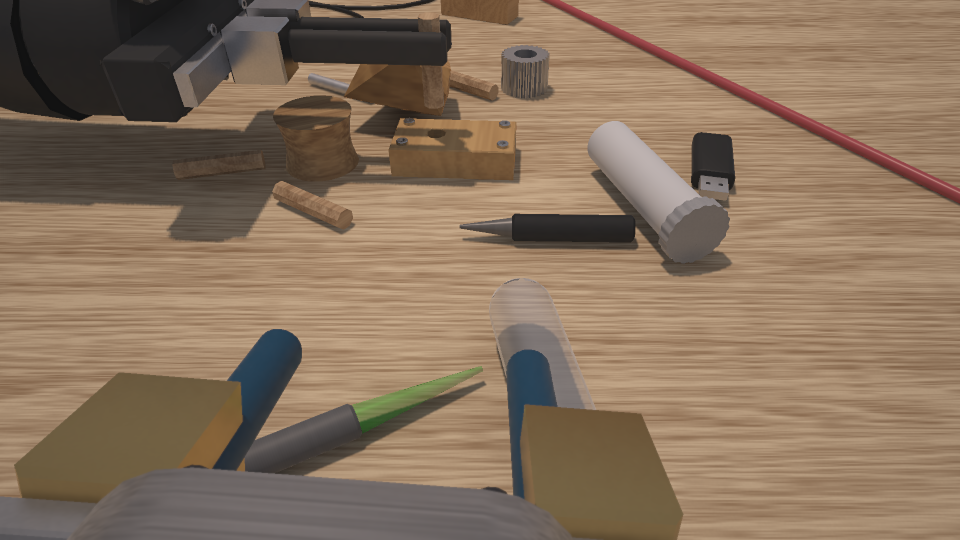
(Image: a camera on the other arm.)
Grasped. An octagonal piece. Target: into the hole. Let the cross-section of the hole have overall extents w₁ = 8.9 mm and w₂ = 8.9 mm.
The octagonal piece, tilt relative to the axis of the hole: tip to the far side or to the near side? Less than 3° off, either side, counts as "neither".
neither

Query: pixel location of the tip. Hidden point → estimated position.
x=434, y=104

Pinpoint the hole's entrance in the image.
x=436, y=133

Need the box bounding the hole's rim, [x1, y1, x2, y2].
[426, 128, 445, 137]

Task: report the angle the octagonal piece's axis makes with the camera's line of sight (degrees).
65

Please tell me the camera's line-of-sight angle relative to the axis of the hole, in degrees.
63

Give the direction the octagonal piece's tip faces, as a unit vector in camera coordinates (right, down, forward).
[0.00, 0.76, 0.66]

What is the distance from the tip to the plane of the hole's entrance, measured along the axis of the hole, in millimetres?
14.6

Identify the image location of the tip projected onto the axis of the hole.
x=434, y=104

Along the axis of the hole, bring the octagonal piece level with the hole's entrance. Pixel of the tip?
x=436, y=133

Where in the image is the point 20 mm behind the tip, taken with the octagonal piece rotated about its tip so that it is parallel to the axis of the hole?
x=431, y=61
